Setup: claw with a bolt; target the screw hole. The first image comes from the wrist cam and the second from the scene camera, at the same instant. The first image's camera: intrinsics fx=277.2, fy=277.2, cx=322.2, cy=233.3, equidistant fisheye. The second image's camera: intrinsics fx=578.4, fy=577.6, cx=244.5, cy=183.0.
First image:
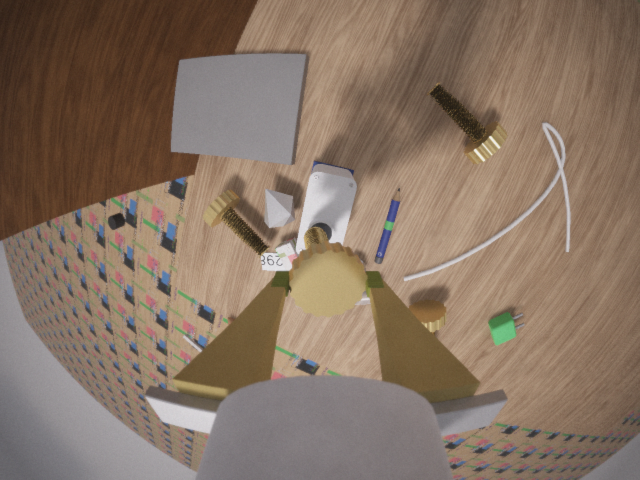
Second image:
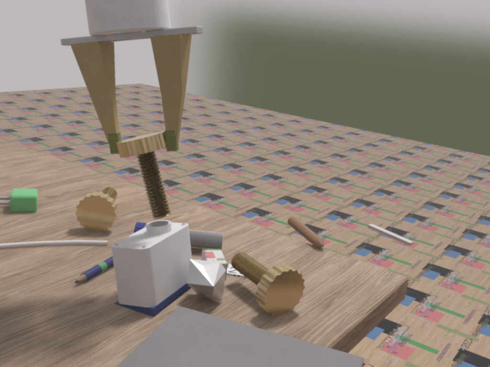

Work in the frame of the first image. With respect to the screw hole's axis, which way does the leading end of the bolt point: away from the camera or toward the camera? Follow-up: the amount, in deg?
away, 1°

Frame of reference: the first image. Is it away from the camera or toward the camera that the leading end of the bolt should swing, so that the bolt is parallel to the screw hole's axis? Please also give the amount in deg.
toward, 1°

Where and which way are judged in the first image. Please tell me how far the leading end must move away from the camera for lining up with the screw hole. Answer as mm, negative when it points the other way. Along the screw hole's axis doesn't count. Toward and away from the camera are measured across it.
-1.0

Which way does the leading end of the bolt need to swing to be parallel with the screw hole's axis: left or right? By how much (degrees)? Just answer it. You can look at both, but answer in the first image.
right, 9°

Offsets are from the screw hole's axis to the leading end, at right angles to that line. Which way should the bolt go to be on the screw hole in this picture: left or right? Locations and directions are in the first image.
right
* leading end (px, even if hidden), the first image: (314, 237)
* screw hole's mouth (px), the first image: (320, 233)
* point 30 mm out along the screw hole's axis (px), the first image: (319, 247)
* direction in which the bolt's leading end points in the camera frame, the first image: [-0.13, -0.36, 0.92]
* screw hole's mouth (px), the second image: (158, 223)
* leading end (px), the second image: (162, 216)
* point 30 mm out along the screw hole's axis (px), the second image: (154, 193)
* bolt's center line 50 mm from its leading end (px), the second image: (149, 166)
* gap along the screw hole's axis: 7.3 mm
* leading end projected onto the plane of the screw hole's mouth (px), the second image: (163, 223)
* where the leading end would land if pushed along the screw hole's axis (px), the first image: (315, 234)
